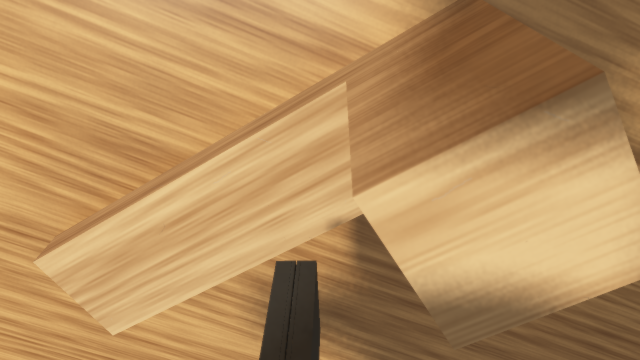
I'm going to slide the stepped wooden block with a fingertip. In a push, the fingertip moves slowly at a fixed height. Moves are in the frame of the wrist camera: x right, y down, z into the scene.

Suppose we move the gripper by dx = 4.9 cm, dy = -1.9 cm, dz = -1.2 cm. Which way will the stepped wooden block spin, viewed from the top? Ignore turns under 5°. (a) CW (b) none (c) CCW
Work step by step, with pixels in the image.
The push goes from (299, 296) to (543, 213).
In the image, it goes mostly right.
The center of mass is at (349, 174). Projected to the push's height, it's at (350, 214).
The push's line passes below the center of mass.
Pushing right, below the center of mass, turns it counterclockwise.
Answer: c
